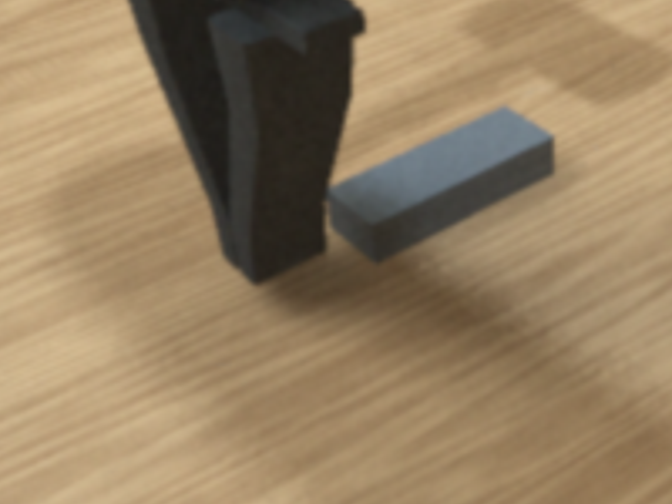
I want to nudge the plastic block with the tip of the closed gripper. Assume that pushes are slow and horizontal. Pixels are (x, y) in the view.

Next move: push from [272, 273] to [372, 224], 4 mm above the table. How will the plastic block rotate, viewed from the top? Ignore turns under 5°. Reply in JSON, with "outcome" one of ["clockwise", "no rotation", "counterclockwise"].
{"outcome": "no rotation"}

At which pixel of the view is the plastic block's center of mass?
[444, 181]
